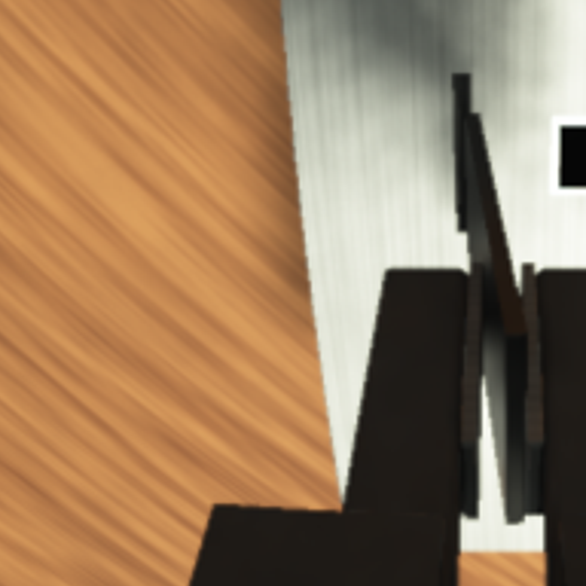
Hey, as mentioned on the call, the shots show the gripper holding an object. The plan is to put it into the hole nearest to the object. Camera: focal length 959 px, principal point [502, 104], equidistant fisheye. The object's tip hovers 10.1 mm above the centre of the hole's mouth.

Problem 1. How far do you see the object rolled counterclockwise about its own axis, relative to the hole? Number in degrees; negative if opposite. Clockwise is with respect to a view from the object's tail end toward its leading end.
0
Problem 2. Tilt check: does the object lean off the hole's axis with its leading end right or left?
left
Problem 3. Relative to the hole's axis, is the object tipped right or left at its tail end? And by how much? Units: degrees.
right, 6°
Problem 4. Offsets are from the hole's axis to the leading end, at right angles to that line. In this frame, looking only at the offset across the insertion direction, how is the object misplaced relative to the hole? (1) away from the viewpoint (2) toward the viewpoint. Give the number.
1
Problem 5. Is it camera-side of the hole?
No.
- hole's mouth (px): [463, 156]
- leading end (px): [473, 197]
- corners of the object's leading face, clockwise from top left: [464, 113], [479, 112], [481, 273], [468, 274]
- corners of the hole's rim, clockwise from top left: [452, 73], [471, 73], [473, 232], [456, 232]
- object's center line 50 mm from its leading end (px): [511, 412]
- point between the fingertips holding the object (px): [502, 296]
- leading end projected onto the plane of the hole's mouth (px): [475, 166]
